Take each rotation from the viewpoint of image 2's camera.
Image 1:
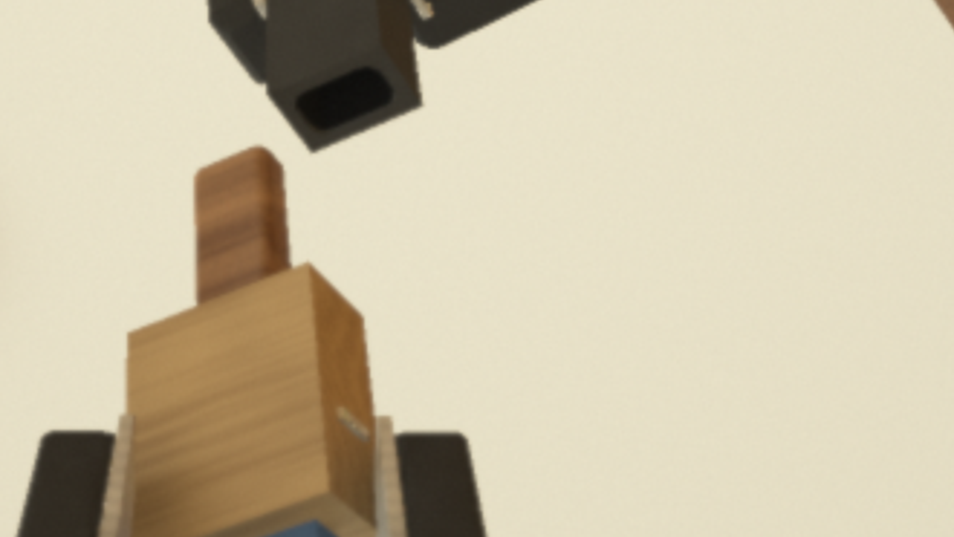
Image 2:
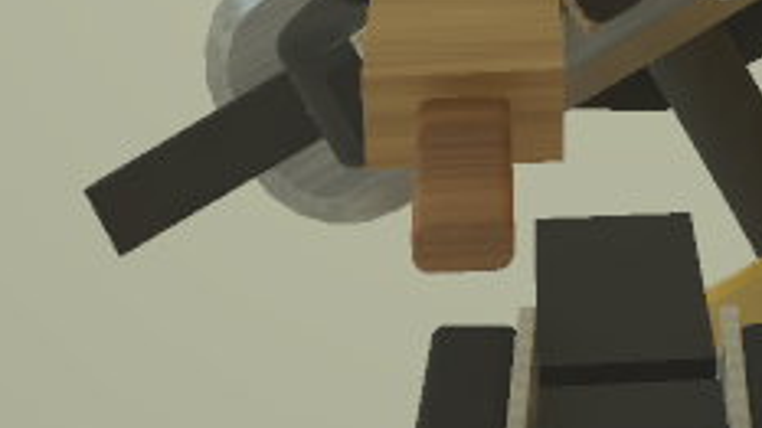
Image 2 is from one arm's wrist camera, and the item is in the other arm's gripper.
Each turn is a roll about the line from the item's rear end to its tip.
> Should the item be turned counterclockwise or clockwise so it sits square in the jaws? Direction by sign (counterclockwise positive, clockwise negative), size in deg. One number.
31
